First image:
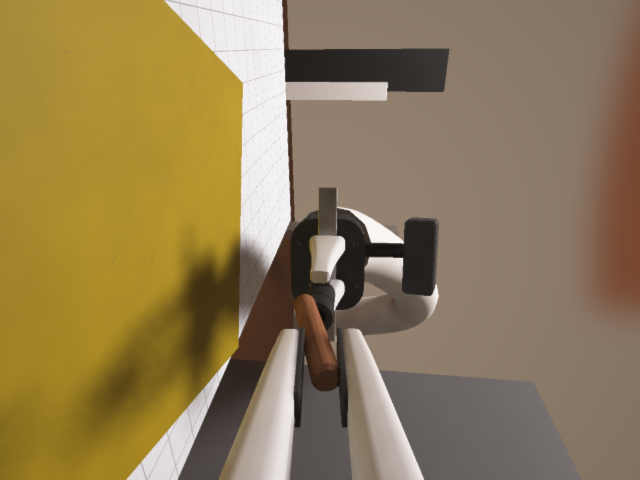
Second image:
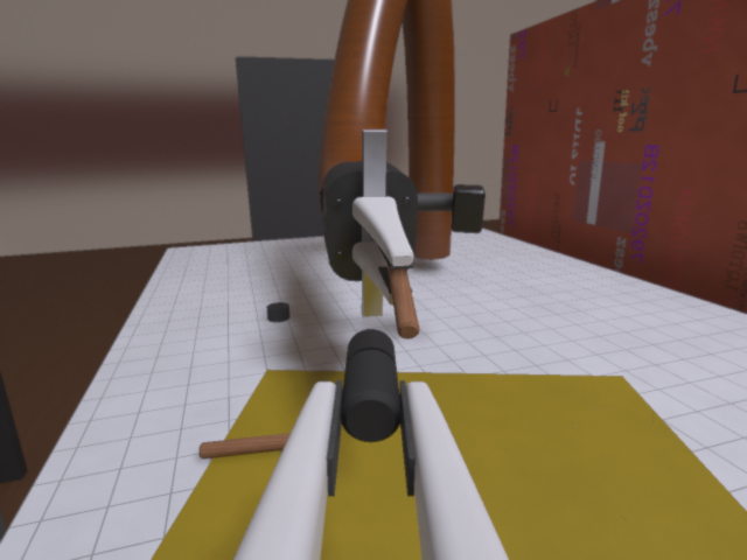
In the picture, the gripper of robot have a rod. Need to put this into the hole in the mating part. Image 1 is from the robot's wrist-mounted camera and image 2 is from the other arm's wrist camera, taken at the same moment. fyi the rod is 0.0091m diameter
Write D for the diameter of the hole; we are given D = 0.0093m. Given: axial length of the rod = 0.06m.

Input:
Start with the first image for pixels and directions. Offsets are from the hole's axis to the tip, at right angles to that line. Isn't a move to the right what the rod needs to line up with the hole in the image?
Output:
Yes
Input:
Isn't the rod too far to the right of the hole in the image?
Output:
No
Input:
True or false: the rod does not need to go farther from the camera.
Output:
False
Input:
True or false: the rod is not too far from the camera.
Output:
True
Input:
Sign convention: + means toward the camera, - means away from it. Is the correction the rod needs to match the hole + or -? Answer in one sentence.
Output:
The correction is -.
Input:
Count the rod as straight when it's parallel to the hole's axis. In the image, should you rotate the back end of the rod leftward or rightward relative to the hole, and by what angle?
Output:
Leftward, 13°
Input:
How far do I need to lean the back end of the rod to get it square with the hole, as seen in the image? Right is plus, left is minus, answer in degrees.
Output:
-13°
